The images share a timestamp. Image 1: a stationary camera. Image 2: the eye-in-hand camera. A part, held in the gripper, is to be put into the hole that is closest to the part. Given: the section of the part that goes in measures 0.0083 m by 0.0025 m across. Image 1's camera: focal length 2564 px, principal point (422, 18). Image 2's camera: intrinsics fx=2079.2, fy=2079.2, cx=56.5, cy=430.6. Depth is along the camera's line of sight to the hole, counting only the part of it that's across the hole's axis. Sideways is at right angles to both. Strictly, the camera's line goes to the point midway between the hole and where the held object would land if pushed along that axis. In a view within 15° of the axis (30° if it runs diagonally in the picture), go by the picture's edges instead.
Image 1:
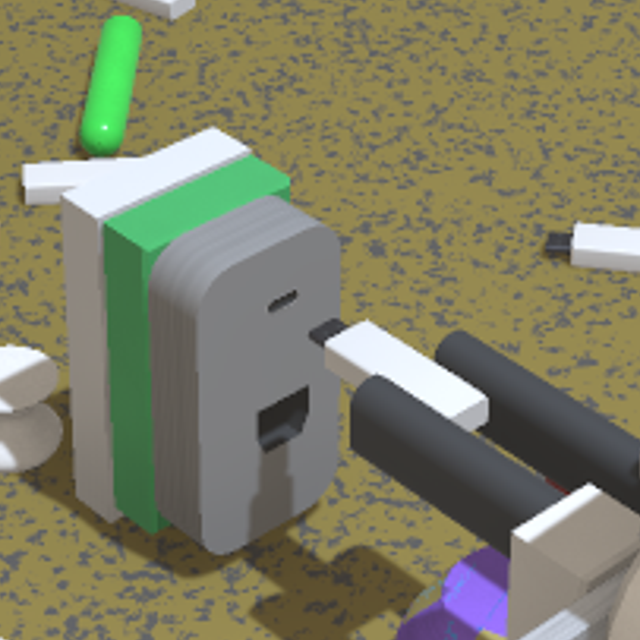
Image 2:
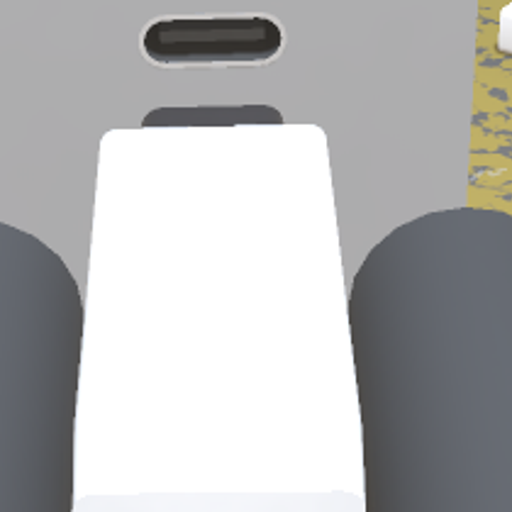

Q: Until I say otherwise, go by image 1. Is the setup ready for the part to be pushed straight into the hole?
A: Yes. It's lined up and straight, so slide it straight in.
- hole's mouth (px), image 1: (282, 301)
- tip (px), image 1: (322, 328)
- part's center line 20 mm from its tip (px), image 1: (388, 370)
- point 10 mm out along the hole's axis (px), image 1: (314, 322)
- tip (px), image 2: (212, 124)
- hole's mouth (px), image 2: (212, 40)
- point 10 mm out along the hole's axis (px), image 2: (213, 104)
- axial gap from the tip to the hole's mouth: 12.5 mm
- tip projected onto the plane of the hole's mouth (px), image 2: (211, 42)
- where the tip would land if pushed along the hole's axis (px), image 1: (282, 302)
